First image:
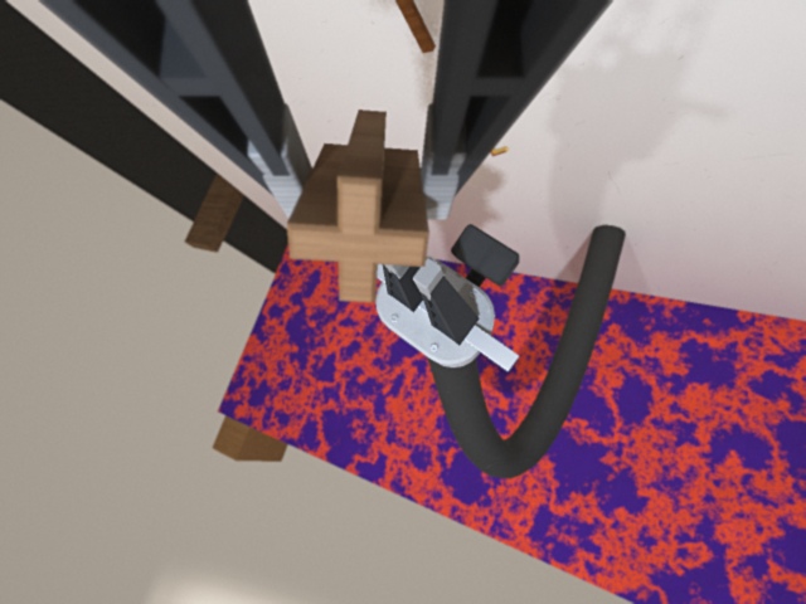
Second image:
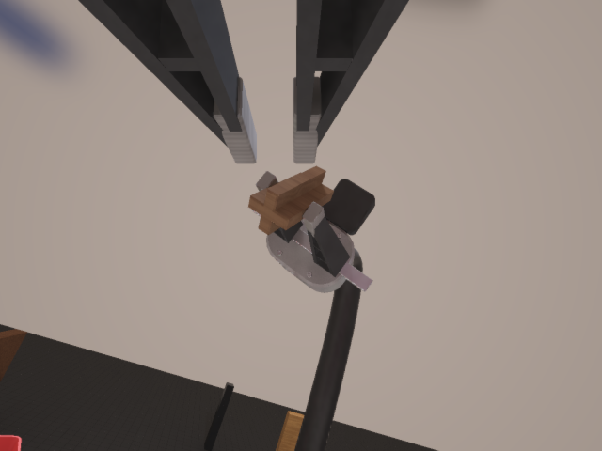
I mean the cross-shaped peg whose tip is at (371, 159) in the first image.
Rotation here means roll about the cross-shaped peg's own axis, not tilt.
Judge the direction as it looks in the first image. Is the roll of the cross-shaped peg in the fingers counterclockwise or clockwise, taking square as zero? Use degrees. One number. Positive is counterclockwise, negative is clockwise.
-4
